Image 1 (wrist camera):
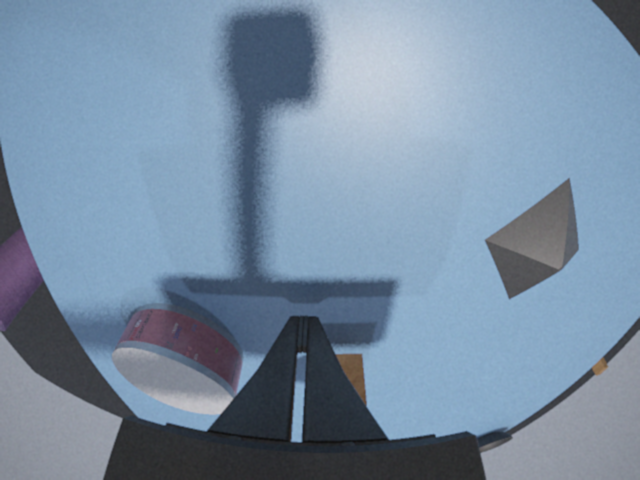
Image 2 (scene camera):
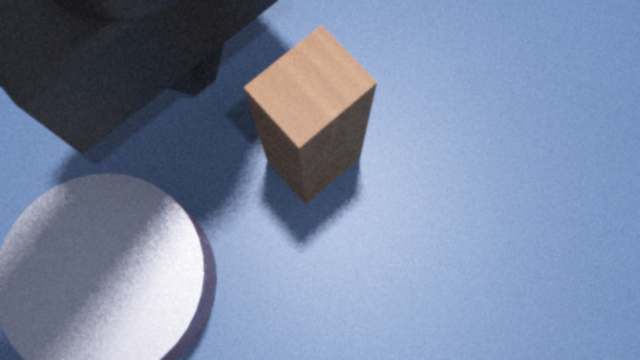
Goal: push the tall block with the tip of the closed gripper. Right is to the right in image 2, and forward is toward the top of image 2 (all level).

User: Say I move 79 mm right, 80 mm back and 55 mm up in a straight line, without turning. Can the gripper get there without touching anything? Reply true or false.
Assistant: false
